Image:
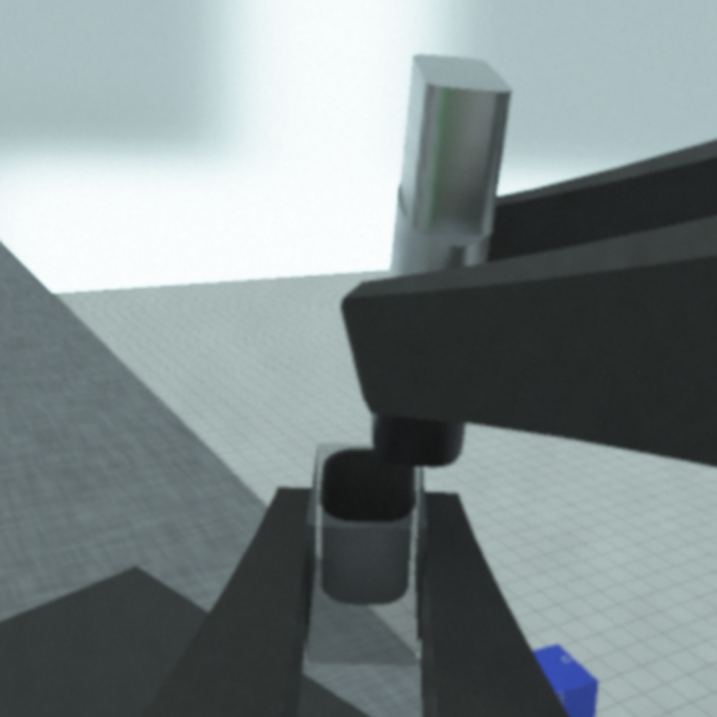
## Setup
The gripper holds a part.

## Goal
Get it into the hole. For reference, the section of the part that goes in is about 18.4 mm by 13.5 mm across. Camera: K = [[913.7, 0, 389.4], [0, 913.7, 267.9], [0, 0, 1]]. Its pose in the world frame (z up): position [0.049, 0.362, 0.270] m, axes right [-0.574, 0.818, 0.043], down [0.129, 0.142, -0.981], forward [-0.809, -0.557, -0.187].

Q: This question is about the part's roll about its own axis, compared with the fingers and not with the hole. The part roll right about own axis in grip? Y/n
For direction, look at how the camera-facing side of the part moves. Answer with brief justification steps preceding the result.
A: Across its tip, its midline runs from (372, 432) to (455, 437)
Square in the fingers, that would run from (376, 423) to (454, 446)
So it's rolled about 25° right
Answer: Yes

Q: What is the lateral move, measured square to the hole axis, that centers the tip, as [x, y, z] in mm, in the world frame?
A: [4.2, -5.4, -0.1]

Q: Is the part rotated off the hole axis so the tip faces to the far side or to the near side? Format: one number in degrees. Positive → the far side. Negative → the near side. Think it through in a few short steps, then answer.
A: If it were straight, the part would be seen about 58° from end-on
It's seen about 59° from end-on
Its back end leans 59 - 58 = 1° to the far side, so its tip points to the near side
Answer: -1

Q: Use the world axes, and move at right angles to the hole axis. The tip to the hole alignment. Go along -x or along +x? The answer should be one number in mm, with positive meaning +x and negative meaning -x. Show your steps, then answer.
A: Move right ≈ -6.8 mm, along [-0.56, 0.83, 0.00]
Move to the far side ≈ -0.5 mm, along [-0.82, -0.55, 0.18]
x: -6.8 × -0.56 + -0.5 × -0.82 = 4.2 mm
Answer: 4.2

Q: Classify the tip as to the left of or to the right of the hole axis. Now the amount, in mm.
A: 6.8 mm right

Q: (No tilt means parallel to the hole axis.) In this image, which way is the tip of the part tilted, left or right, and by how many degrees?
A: Left, 3 degrees

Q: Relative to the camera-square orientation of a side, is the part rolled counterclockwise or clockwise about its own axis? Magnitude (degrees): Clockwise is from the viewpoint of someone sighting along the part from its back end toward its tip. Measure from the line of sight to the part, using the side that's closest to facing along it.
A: 8° counterclockwise

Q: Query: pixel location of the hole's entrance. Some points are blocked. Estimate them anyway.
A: (368, 483)

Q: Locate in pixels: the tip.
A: (414, 434)

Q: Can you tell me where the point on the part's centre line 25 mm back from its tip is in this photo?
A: (432, 284)

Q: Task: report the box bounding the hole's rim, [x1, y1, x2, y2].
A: [322, 449, 413, 520]

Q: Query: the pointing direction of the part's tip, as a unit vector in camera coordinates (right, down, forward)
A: [-0.09, 0.93, 0.36]

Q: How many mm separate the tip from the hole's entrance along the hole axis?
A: 8.8 mm

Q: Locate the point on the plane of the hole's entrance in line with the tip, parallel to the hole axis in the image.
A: (411, 483)

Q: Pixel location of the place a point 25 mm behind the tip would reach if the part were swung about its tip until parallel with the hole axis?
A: (423, 284)
